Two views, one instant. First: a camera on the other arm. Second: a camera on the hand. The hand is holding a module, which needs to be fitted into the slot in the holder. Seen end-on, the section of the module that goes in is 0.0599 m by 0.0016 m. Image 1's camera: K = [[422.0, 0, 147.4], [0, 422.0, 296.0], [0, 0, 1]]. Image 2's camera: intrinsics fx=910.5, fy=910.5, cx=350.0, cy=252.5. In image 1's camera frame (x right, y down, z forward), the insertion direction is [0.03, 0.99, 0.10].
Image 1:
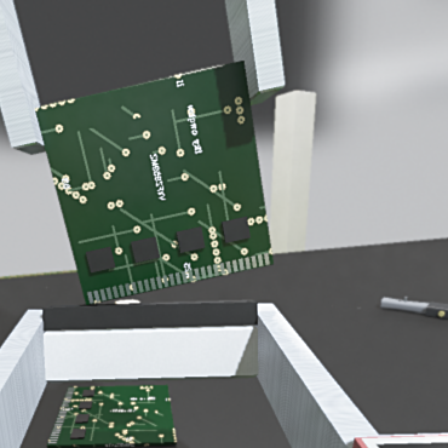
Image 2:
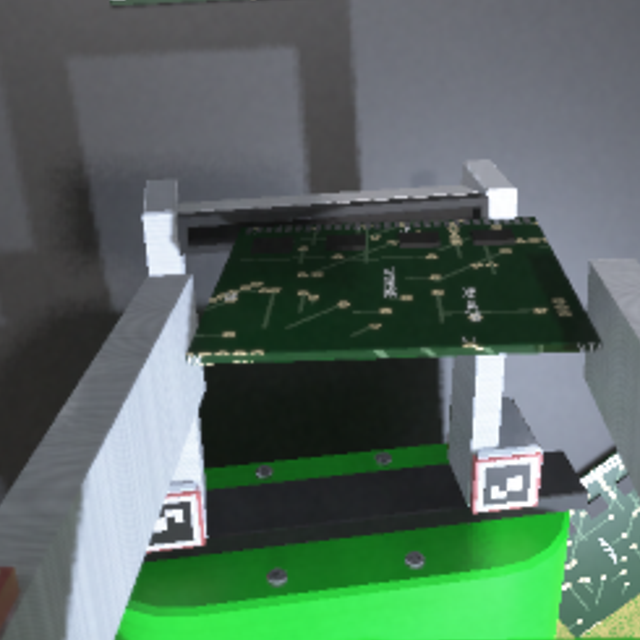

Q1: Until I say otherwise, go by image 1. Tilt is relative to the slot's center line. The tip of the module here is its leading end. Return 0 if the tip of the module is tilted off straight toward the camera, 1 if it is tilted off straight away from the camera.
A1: 1
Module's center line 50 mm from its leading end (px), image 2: x=390, y=328
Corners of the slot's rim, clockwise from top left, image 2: x=187, y=227, x=480, y=207, x=480, y=223, x=188, y=245
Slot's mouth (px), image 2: x=337, y=225
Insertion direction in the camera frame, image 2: [-0.16, -0.19, 0.97]
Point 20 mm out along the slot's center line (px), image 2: x=352, y=242
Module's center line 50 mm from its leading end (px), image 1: x=145, y=117
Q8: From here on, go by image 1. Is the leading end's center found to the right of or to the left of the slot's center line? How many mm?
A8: Right, 9.4 mm
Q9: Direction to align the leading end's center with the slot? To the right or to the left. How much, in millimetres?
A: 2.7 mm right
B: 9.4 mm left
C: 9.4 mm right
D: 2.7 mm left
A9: B
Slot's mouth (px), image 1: x=149, y=303
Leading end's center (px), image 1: x=179, y=284
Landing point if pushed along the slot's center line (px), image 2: x=381, y=221
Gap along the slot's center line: 5.8 mm
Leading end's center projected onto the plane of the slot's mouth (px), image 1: x=179, y=302
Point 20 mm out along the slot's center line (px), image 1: x=148, y=239
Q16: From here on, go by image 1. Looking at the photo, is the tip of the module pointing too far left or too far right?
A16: It's pointing too far right.
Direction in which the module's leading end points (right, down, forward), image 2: [0.03, -0.34, 0.94]
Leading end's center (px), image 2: x=387, y=225
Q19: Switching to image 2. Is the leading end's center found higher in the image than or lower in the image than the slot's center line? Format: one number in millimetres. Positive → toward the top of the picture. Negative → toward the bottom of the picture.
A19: 0.7
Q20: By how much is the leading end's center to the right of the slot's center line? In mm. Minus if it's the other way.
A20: 9.4
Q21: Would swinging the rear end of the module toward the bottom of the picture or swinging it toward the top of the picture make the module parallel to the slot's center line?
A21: Up
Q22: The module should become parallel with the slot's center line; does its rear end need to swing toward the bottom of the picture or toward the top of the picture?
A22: Up
